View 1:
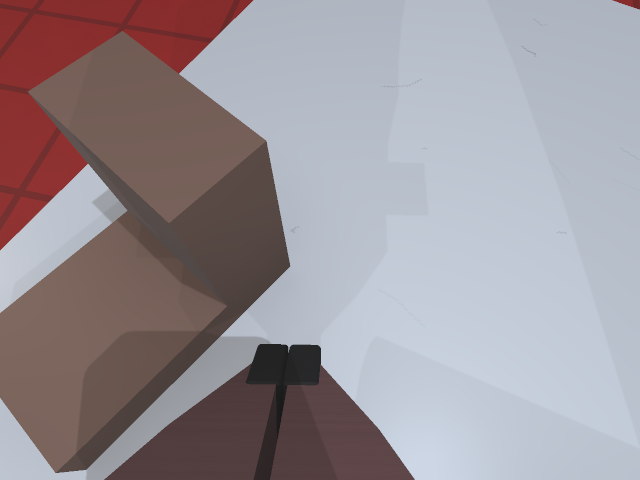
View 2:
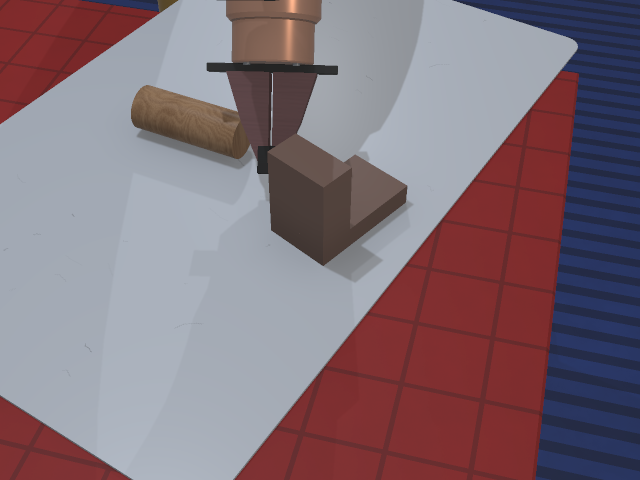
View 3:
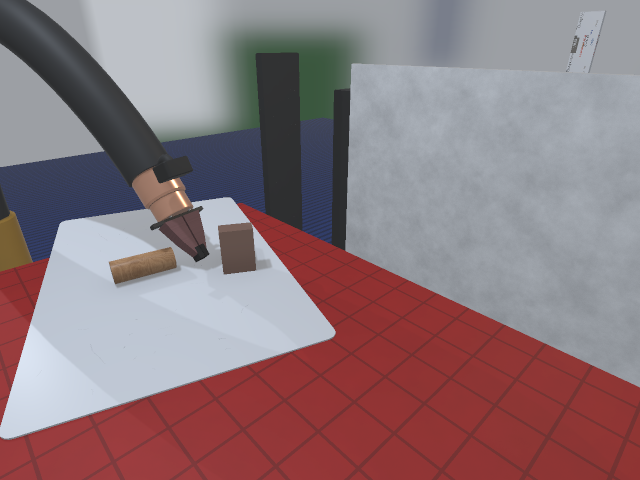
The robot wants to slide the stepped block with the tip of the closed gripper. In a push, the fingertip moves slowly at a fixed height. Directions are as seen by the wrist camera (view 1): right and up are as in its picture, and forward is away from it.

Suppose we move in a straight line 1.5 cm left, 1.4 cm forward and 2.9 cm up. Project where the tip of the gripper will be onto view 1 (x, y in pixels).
(244, 268)

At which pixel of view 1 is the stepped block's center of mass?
(159, 247)

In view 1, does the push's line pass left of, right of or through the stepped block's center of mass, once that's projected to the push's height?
Right of it

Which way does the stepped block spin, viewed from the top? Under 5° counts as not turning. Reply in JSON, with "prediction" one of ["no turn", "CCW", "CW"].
{"prediction": "CCW"}

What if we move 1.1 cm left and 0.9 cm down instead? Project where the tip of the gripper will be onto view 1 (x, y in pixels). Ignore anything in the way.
(250, 408)

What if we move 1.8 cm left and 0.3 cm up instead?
(223, 364)

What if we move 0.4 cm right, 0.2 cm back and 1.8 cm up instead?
(301, 313)

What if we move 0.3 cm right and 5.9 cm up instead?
(300, 163)
